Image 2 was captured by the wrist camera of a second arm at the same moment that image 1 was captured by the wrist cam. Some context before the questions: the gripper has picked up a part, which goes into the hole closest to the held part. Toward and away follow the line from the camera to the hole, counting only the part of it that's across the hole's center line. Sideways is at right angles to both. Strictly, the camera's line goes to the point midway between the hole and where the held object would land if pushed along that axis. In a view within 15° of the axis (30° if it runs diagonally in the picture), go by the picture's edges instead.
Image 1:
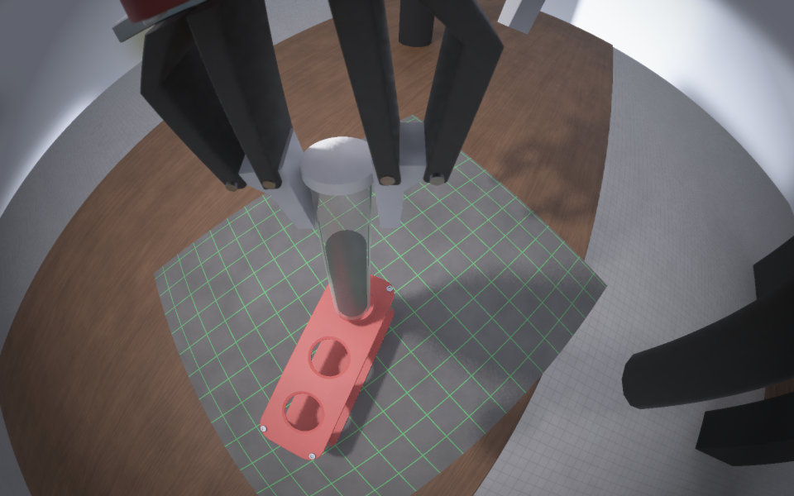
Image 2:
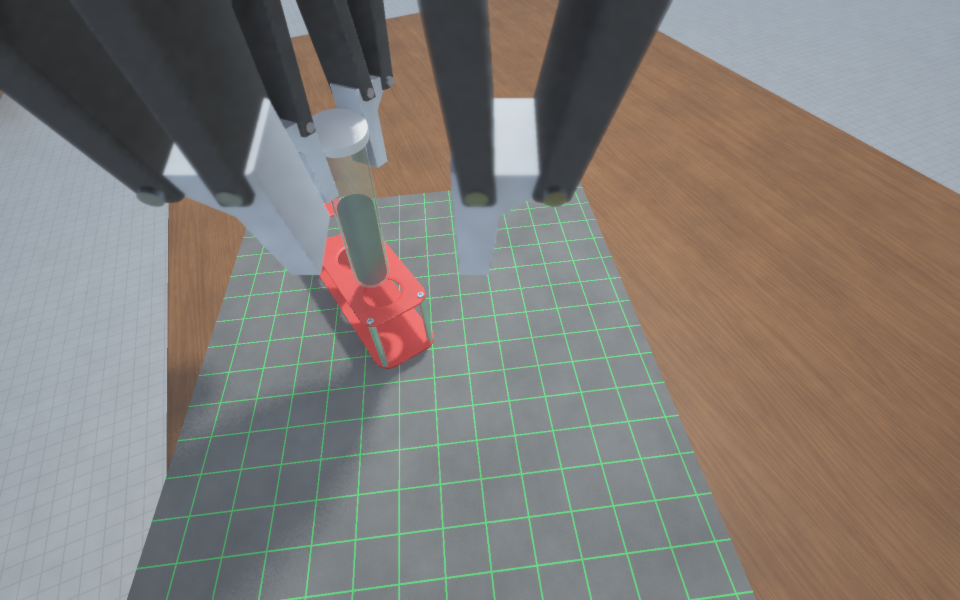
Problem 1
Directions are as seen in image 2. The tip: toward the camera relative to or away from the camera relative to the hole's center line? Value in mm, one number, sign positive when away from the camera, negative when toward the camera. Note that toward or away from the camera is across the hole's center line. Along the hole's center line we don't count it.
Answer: +5

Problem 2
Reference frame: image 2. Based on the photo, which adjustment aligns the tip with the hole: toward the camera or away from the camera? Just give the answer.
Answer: Toward

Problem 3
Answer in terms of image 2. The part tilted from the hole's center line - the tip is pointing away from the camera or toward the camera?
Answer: Away

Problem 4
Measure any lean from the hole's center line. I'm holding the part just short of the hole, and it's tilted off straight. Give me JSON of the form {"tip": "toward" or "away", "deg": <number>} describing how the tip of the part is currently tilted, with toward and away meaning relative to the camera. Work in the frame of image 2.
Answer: {"tip": "away", "deg": 9}

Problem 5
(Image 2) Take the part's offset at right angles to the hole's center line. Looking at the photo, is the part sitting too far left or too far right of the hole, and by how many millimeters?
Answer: Too far left, 3 mm

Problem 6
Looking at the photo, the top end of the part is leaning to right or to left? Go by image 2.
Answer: right

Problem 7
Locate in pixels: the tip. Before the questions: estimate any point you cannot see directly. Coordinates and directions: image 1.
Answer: [352, 303]

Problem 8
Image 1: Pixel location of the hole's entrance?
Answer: [355, 302]

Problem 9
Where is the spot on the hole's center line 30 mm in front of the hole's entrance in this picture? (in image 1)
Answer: [350, 289]

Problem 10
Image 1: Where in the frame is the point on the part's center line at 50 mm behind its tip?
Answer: [347, 264]

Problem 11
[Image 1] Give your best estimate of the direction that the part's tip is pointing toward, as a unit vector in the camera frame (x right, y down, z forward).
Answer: [-0.10, 0.60, 0.79]

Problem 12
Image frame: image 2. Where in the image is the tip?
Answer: [372, 273]

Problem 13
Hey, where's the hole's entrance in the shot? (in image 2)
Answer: [381, 291]

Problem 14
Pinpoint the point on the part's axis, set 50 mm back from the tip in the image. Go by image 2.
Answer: [360, 226]

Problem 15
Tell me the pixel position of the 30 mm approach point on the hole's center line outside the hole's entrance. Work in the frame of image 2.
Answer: [372, 262]

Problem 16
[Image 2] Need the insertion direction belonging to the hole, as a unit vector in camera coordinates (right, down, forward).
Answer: [0.04, 0.64, 0.77]

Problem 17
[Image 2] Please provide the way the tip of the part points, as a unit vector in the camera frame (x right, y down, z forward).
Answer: [-0.05, 0.53, 0.85]

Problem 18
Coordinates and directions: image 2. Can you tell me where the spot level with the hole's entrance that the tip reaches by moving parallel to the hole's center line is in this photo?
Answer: [376, 288]

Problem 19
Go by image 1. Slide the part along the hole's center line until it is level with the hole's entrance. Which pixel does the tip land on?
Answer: [354, 309]

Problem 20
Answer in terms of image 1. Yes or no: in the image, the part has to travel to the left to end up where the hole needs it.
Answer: No

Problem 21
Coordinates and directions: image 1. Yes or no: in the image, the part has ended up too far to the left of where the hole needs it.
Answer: Yes
